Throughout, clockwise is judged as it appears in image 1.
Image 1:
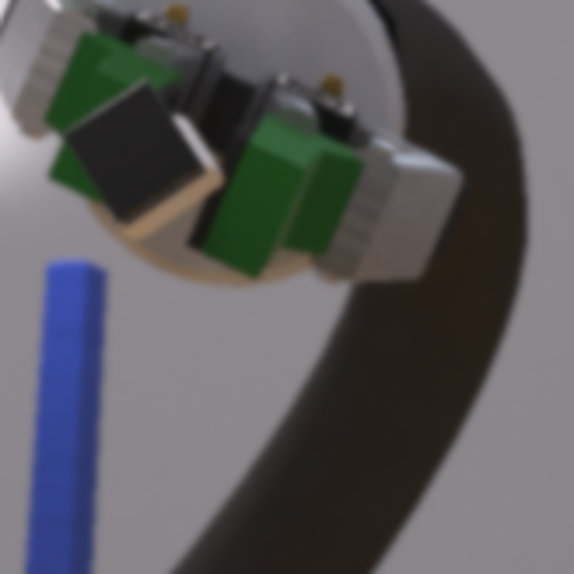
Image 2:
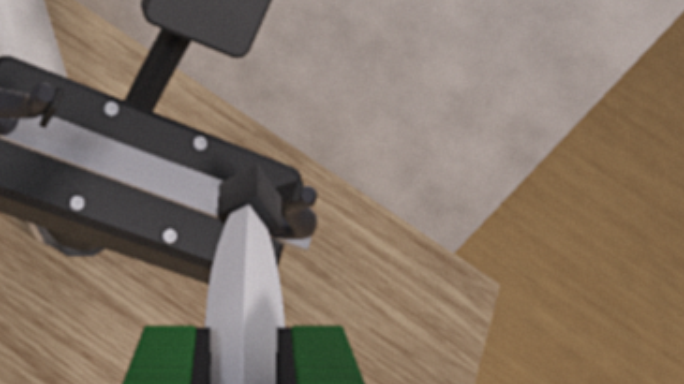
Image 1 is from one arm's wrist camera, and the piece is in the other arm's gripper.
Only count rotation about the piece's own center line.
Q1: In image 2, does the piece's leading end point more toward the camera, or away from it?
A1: Away
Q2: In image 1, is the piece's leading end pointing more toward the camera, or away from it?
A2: Toward
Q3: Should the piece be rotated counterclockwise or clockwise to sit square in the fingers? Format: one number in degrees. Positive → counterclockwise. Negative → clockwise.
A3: 32
